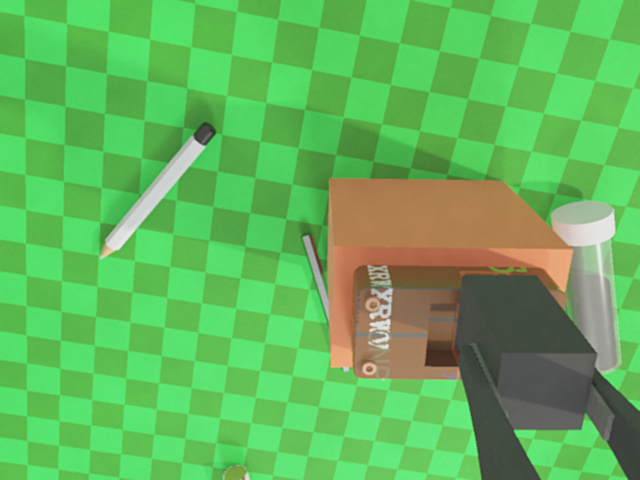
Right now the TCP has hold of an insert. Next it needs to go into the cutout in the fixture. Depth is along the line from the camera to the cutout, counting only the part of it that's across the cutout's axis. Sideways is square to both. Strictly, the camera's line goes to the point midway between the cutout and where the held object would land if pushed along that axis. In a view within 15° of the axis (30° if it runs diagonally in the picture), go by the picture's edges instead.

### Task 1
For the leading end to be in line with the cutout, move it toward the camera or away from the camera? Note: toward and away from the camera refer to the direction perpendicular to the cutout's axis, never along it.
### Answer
Away
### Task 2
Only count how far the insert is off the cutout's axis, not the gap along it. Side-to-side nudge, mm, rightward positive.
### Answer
-13.4 mm
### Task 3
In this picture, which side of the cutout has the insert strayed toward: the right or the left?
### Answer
It has strayed toward the right.
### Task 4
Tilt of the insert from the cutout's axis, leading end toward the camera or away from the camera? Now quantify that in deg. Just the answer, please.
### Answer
Away, 1 degree
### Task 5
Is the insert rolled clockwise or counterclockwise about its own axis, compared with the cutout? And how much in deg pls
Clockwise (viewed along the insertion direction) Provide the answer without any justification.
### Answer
Counterclockwise, 1 degree
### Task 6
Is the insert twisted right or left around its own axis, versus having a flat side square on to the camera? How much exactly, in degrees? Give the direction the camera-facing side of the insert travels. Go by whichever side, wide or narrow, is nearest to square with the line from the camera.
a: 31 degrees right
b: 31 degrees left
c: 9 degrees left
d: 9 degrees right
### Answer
a
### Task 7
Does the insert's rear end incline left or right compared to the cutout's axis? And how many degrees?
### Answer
0 degrees
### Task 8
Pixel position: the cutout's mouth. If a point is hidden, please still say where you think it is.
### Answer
(464, 336)
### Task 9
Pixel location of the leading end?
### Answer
(495, 307)
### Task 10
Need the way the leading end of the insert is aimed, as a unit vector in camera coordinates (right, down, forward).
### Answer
[0.01, -0.38, 0.93]
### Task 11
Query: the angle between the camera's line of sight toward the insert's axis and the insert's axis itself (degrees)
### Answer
32 degrees
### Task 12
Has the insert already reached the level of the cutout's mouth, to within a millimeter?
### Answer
Yes
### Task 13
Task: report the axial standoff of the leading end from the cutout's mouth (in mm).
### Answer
0.3 mm
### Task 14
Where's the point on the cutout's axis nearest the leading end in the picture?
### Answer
(464, 336)
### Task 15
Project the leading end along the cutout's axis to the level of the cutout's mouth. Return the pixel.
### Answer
(495, 307)
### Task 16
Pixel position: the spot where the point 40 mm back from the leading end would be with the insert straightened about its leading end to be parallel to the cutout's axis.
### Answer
(536, 379)
